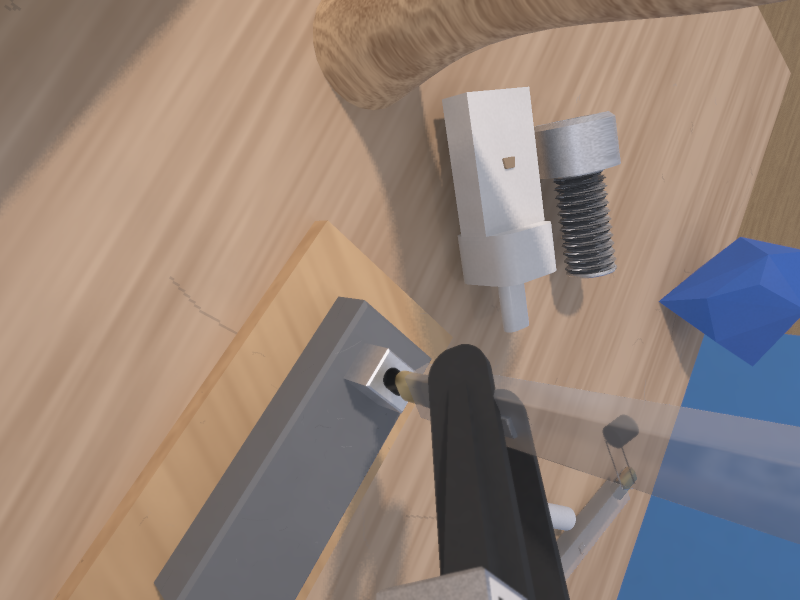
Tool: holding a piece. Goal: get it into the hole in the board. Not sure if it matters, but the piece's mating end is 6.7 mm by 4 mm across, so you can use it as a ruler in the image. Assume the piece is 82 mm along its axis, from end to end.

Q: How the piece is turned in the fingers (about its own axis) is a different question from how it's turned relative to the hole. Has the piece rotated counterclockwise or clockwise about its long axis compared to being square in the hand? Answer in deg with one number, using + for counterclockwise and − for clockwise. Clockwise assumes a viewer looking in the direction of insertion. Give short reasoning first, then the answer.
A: Across its leading end, its midline runs from [399, 371] to [411, 399]
Square in the fingers, that would run from [394, 376] to [416, 394]
So it's rolled about 28° clockwise
Answer: -28
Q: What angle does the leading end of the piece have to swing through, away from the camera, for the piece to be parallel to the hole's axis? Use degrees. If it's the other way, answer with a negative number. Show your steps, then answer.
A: Leading end at [405, 385]
50 mm back along its center line: [578, 429]
If it were straight, that would be at [618, 450]
The difference has a component of 38.4 px closer to the camera
At about 4.16 px/mm, that's 38.4 / 4.16 = 9.2 mm
Its tail end leans asin(9.2 / 50) = 11° that way, so its leading end points farther from the camera
Answer: -11
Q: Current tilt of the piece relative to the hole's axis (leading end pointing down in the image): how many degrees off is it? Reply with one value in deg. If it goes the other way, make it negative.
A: 1
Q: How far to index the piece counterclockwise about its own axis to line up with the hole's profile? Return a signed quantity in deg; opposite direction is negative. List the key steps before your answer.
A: Across its leading end, its midline runs from [399, 371] to [411, 399]
Matched to the hole, that would run from [393, 377] to [416, 394]
So it's rolled about 30° clockwise
Answer: 30
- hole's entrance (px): [396, 381]
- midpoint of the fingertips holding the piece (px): [475, 373]
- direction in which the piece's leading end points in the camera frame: [-0.45, 0.02, 0.89]
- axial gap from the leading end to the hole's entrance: 3.1 mm
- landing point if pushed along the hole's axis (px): [396, 383]
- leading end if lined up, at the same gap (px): [405, 384]
